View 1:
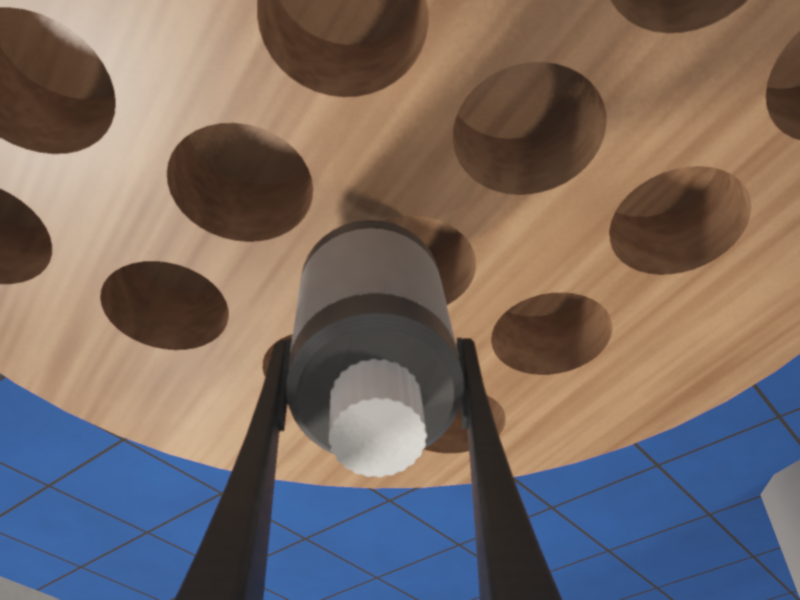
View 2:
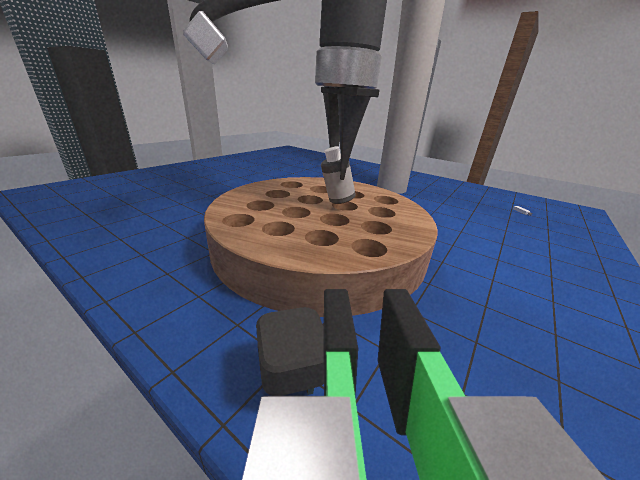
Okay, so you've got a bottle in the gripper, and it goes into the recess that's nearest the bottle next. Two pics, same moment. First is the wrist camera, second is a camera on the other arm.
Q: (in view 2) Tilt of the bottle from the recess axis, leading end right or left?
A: right

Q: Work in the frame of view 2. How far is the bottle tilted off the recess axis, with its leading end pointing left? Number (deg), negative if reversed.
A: -17

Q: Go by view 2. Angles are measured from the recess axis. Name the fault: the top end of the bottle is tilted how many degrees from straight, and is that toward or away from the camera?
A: 4 degrees toward the camera

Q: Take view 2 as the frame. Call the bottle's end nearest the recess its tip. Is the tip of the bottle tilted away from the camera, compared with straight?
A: Yes

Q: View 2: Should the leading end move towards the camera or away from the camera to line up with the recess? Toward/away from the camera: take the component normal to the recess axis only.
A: away

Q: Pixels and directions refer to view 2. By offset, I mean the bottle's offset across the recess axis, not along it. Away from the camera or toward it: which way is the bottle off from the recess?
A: toward
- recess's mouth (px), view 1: (410, 267)
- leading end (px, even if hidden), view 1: (370, 281)
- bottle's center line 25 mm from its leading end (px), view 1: (372, 333)
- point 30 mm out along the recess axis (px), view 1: (412, 356)
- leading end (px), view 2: (342, 198)
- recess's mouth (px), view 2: (344, 205)
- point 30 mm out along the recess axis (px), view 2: (347, 182)
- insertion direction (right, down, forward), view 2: [-0.06, 0.87, 0.48]
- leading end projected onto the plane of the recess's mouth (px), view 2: (341, 208)
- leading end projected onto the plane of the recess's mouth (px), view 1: (371, 245)

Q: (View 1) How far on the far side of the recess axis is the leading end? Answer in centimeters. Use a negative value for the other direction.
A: -0.7

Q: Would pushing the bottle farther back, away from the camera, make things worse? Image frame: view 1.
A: No

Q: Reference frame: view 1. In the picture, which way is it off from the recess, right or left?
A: left

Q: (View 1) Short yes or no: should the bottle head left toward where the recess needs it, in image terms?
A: No
